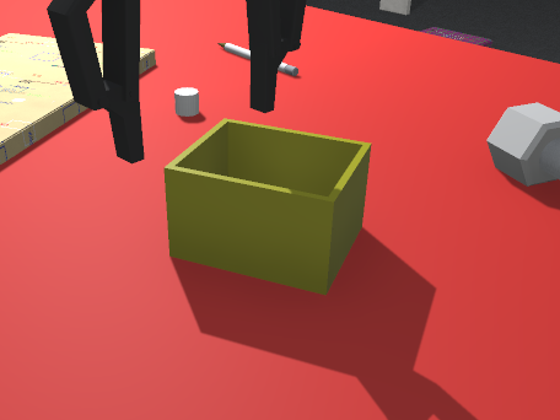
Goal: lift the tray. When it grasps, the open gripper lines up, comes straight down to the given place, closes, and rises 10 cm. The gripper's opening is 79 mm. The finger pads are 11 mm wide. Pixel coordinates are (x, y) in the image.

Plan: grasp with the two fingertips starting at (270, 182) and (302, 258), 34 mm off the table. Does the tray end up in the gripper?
Yes.
